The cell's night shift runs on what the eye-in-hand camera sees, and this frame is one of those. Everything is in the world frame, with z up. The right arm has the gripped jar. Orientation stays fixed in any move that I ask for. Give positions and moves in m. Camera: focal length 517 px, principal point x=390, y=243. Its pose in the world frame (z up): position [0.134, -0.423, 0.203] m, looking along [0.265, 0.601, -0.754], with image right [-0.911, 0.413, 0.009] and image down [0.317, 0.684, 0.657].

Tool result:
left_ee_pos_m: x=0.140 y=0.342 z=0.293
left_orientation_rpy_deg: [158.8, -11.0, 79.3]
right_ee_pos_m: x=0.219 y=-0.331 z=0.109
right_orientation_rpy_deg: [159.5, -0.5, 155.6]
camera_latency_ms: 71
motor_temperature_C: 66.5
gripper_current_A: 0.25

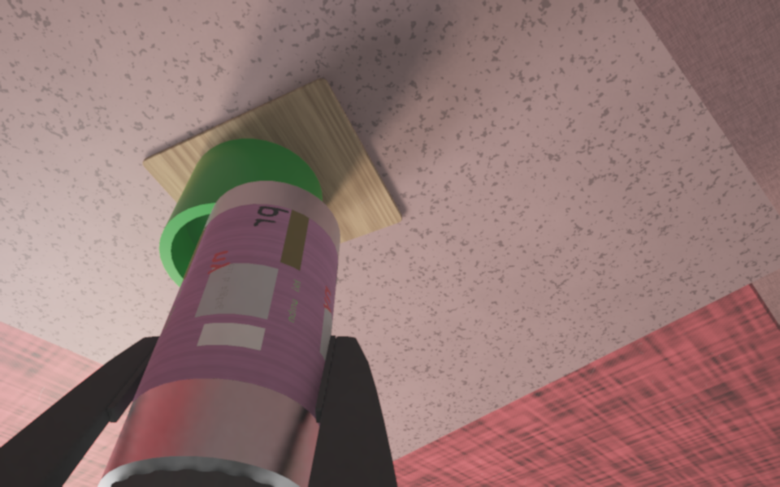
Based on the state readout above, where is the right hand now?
x=0.219 y=-0.331 z=0.109
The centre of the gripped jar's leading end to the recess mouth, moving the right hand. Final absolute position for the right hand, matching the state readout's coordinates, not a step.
x=0.249 y=-0.316 z=0.098
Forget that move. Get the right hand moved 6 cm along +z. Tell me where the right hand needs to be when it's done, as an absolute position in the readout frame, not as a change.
x=0.219 y=-0.331 z=0.169
